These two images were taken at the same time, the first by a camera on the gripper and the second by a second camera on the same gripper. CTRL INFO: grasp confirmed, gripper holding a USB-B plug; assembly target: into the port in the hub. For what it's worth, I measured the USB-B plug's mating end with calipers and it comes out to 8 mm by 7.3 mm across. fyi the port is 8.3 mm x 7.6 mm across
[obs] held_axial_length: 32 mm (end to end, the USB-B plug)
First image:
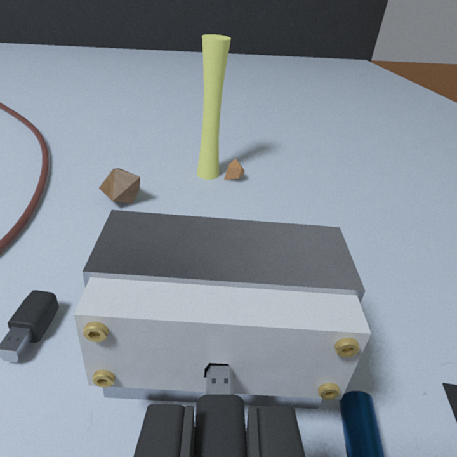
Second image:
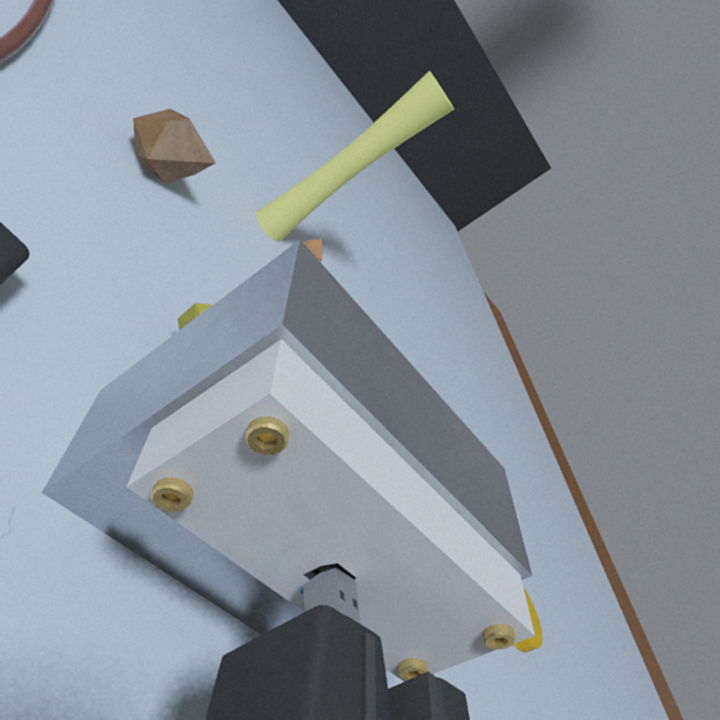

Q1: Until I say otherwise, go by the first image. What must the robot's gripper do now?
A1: Swing the USB-B plug's back end 7° further from the camera, pivoting on its tip. Turn it 4° clockwise, as seen from its back end. Move the USB-B plug 0.6 mm to the left. Then slide it straight in.
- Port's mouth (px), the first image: (218, 370)
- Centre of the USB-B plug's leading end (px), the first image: (219, 373)
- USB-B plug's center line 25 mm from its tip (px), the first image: (220, 456)
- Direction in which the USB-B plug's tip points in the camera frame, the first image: [-0.02, -0.48, 0.88]
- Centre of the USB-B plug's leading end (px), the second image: (331, 583)
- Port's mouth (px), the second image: (331, 577)
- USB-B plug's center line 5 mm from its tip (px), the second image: (333, 605)
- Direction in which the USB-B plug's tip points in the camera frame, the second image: [-0.10, -0.53, 0.84]
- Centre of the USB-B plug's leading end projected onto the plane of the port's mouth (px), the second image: (332, 580)
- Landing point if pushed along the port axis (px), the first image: (219, 372)
